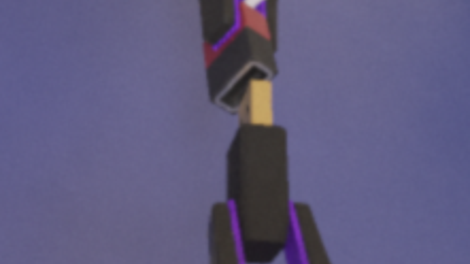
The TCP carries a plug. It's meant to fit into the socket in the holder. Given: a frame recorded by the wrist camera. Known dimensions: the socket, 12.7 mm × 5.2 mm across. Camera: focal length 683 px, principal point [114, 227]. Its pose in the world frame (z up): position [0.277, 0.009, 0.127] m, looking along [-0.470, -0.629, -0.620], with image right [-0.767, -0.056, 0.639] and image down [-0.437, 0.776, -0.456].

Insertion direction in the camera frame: [0.01, -0.74, 0.67]
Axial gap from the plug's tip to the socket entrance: 8.9 mm
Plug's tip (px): [254, 95]

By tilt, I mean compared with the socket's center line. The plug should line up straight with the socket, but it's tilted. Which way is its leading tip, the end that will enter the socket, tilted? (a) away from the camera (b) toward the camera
b

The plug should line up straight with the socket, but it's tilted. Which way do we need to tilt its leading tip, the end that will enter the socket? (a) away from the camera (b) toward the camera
a
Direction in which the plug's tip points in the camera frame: [0.06, -0.92, 0.38]

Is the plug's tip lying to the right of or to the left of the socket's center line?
Right

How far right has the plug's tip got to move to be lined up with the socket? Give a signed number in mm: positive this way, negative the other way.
-2.0
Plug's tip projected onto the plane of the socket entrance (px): [249, 72]

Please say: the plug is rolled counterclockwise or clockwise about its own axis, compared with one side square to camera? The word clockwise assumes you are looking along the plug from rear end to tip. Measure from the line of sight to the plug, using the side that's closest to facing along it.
Clockwise

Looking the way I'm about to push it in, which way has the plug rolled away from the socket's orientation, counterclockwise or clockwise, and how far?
Counterclockwise, 29°.

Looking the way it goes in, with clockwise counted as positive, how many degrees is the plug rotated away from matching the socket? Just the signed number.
-29

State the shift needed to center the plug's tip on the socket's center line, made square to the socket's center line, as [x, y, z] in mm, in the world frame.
[-2.2, 0.3, -3.9]
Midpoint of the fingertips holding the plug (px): [256, 214]
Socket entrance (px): [243, 87]

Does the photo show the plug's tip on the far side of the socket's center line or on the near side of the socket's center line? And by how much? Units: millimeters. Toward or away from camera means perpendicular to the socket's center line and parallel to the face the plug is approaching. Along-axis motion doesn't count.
Near side, 4.0 mm

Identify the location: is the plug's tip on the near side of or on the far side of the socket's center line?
Near side

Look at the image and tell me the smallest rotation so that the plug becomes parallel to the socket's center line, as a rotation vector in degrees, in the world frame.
[17, 1, -10]

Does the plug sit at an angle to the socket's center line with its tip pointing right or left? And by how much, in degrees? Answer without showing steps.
Right, 8°

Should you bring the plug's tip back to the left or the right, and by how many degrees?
The left, 8°
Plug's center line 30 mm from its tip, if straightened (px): [272, 188]

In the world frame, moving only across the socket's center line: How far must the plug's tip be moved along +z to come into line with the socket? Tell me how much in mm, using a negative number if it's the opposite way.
-3.9
